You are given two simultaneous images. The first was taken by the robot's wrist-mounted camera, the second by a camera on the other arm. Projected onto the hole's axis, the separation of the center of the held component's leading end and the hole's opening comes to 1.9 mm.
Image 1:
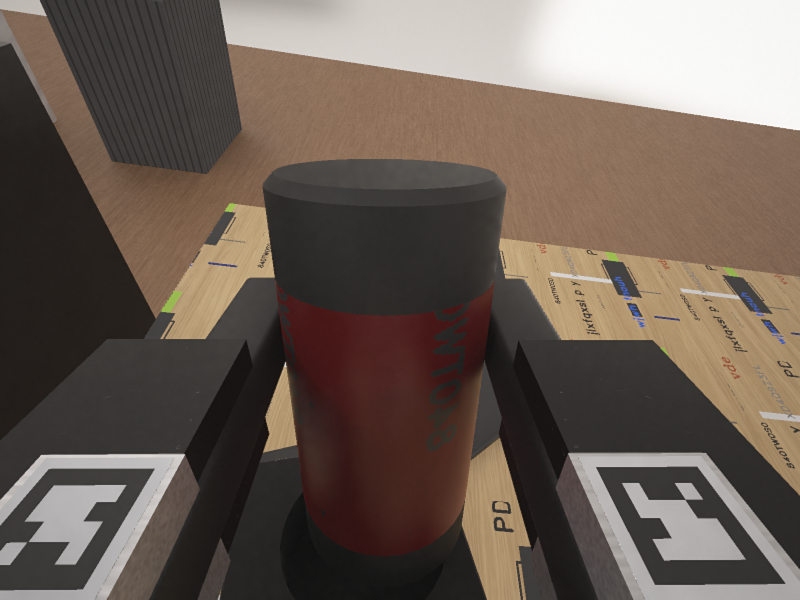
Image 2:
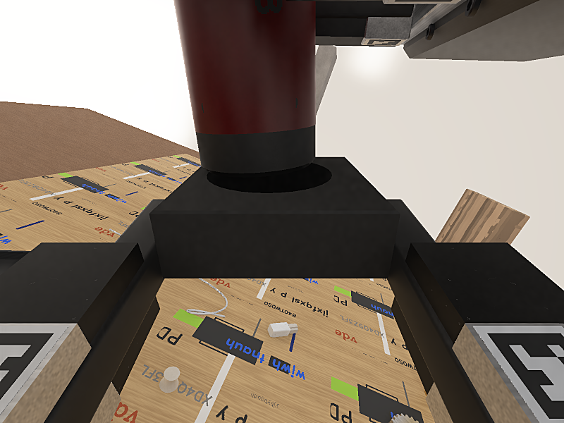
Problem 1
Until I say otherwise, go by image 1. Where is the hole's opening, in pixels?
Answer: [365, 530]
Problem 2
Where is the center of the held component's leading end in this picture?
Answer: [385, 507]
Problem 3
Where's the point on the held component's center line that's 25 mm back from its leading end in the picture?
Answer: [385, 445]
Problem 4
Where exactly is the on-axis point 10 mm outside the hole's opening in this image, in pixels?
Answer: [364, 508]
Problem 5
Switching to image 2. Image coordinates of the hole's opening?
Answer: [269, 172]
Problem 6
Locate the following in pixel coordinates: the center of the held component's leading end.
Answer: [259, 163]
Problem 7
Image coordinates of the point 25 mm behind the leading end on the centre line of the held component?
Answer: [253, 96]
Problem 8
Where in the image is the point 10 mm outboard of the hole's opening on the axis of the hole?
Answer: [269, 146]
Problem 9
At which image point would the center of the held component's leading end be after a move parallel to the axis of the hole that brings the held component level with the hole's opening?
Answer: [259, 168]
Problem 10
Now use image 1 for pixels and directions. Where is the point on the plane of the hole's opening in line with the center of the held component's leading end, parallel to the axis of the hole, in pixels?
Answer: [385, 511]
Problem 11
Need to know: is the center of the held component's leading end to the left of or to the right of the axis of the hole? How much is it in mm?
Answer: Right, 6.2 mm
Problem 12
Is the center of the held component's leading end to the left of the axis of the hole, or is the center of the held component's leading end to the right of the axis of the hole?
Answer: Right
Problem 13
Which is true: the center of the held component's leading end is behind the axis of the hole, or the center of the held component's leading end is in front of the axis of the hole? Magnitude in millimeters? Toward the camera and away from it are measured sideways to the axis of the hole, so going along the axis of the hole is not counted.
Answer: Behind, 5.2 mm
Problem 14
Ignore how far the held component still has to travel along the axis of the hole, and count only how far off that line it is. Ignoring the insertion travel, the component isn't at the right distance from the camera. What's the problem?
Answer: It's too far from the camera.
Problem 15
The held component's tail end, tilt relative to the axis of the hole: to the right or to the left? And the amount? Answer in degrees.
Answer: 0 degrees
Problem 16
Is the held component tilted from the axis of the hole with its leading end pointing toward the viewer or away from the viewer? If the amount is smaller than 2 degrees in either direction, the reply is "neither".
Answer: Toward
